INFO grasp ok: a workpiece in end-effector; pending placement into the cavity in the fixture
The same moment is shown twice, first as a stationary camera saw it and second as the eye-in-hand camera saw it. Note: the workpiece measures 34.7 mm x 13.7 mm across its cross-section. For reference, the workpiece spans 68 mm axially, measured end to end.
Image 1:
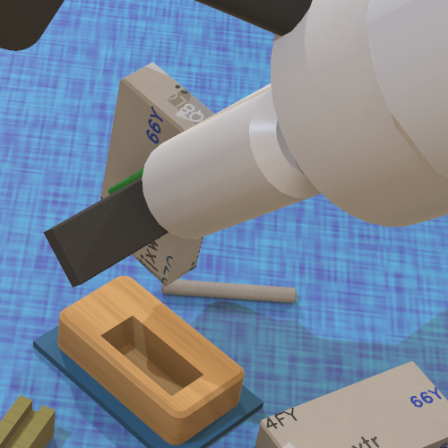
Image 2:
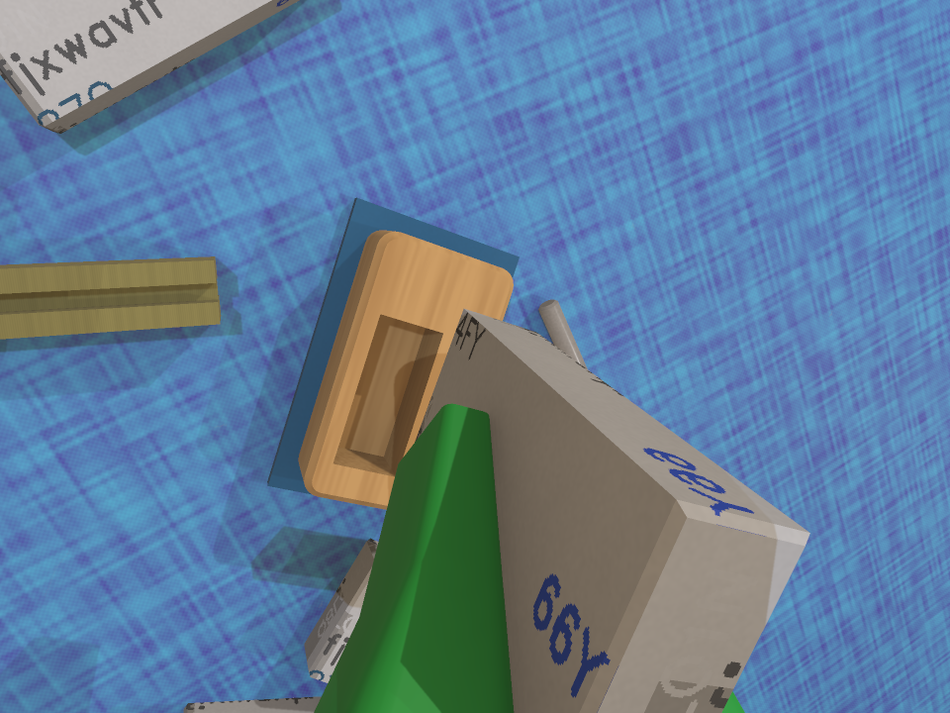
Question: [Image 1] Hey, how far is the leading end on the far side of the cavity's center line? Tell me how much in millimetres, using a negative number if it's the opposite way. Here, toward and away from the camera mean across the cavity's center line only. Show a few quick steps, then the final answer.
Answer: Image 1: leading end at (145, 246), cavity at (151, 354)
Image 2: leading end at (464, 412), cavity at (388, 397)
Let g be the gap along the axis, d the offset away from image 1's camera, and s the offset to the right in image 1
s ≈ -7.0 mm
In image 1 it looks 36.0 mm out along the axis: 0.67 g + 0.74 d + 0.01 s = 36.0
In image 2 it looks 8.3 mm across the axis (right is positive): 0.96 d - 0.27 s = 8.3
Solving: g = 46.5 mm, d = 6.7 mm
Answer: +6.7
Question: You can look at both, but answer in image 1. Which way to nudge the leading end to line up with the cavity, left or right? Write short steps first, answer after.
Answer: Leading end at (145, 246), cavity at (151, 354)
Gap along the axis ≈ 46.2 mm
Pushed straight in, it lands at (134, 338)
Its miss has a component of 19.6 px left
Scale that way ≈ 2.79 px/mm
Offset = 19.6 / 2.79 = 7.0 mm
Answer: right
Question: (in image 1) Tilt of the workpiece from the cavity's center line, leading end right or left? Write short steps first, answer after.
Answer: Leading end at (145, 246)
50 mm back along its center line: (167, 142)
If it were straight, that would be at (159, 130)
The difference has a component of 9.1 px right
At about 3.22 px/mm, that's 9.1 / 3.22 = 2.8 mm
Its rear end leans asin(2.8 / 50) = 3° that way, so its leading end points left
Answer: left
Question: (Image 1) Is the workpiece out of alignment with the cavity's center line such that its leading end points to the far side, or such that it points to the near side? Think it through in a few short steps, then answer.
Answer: Leading end at (145, 246)
50 mm back along its center line: (167, 142)
If it were straight, that would be at (159, 130)
The difference has a component of 10.3 px to the near side
At about 2.05 px/mm, that's 10.3 / 2.05 = 5.0 mm
Its rear end leans asin(5.0 / 50) = 6° that way, so its leading end points to the far side
Answer: far side
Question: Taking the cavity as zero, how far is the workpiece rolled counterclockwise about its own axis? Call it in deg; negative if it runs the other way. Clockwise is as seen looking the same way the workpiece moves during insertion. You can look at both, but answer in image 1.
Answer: 0
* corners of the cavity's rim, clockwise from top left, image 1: (100, 335), (132, 315), (203, 374), (171, 396)
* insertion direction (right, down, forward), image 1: [-0.06, 0.67, 0.74]
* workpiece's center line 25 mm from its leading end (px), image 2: (507, 476)
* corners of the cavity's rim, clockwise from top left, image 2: (380, 314), (443, 333), (396, 477), (332, 463)
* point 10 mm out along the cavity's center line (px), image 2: (398, 409)
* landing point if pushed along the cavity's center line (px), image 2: (402, 359)
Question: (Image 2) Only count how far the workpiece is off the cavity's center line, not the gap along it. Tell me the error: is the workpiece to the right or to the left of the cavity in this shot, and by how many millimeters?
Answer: To the right, 3.6 millimeters
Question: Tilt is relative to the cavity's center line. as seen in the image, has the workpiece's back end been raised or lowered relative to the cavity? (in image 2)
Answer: it's been lowered.
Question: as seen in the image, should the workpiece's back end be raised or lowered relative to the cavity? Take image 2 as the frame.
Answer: it should be raised.
